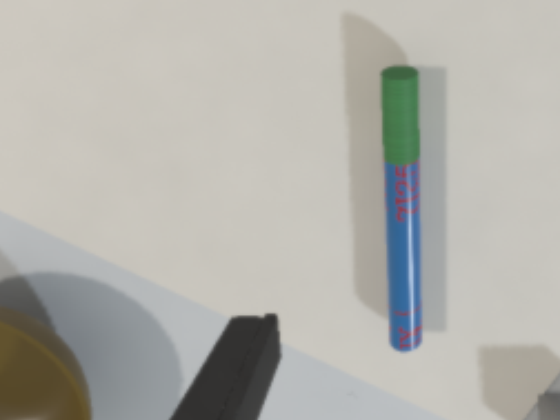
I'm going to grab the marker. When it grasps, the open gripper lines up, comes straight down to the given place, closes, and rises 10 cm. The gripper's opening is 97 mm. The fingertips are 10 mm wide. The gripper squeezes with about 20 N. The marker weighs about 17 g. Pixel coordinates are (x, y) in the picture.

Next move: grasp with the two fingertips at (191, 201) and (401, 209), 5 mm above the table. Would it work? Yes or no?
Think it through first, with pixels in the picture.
Way in: a finger hits the marker at (400, 232).
Answer: No
